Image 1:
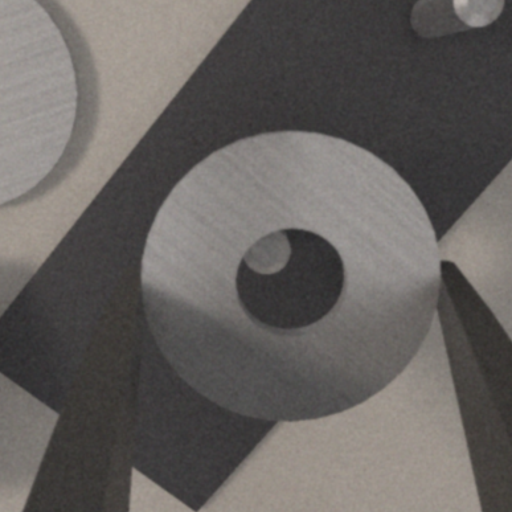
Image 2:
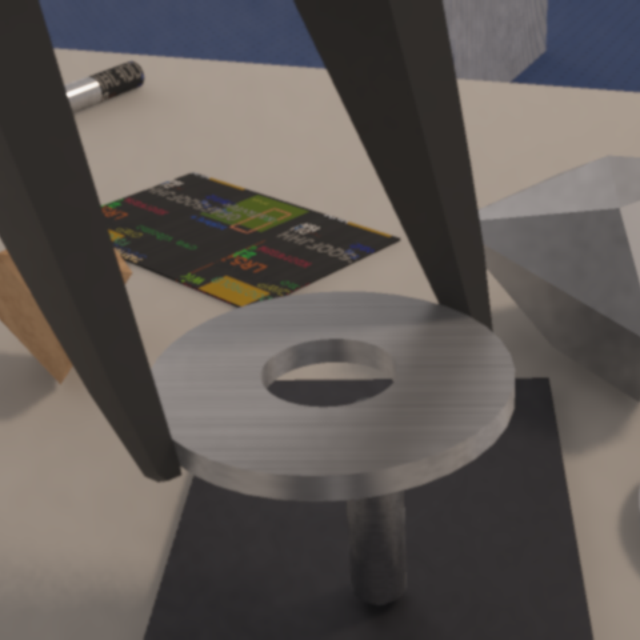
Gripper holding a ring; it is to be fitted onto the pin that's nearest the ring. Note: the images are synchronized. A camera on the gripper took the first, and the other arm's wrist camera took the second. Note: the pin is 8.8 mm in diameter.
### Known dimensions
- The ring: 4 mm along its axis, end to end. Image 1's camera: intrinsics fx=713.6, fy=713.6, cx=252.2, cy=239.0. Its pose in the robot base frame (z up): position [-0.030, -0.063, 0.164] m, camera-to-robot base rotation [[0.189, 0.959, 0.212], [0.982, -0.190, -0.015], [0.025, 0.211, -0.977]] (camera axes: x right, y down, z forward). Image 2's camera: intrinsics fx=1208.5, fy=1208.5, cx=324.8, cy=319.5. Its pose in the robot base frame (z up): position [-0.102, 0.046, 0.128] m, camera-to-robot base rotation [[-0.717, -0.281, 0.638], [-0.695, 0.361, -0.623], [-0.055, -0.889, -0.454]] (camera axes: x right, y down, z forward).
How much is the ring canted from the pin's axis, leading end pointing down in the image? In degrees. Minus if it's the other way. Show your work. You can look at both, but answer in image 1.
Leading end at [289, 277]
10 mm back along its center line: [294, 292]
If it were straight, that would be at [294, 292]
The difference has a component of 0.0 px up in the image
At about 5.72 px/mm, that's 0.0 / 5.72 = 0.0 mm
Its tail end leans asin(0.0 / 10) = 0° that way
Answer: 0
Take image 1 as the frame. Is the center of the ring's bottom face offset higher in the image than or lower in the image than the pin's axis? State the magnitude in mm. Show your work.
Leading end at [289, 277], pin at [267, 253]
Gap along the axis ≈ 1.4 mm
Pushed straight on, it lands at [289, 275]
Its miss has a component of 22.0 px down in the image
Scale that way ≈ 5.3 px/mm
Offset = 22.0 / 5.3 = 4.2 mm
Answer: lower, 4.2 mm
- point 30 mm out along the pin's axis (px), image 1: [276, 302]
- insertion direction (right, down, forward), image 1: [-0.03, -0.21, 0.98]
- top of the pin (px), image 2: [370, 406]
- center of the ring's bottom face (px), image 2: [330, 395]
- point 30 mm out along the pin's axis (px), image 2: [362, 213]
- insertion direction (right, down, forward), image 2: [0.06, 0.89, 0.45]
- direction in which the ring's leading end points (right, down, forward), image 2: [0.06, 0.89, 0.45]
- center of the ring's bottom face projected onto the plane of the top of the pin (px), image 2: [331, 404]
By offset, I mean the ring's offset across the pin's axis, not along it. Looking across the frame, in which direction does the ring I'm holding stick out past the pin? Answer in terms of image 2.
To the left.
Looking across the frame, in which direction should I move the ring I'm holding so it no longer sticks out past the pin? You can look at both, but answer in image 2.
To the right.
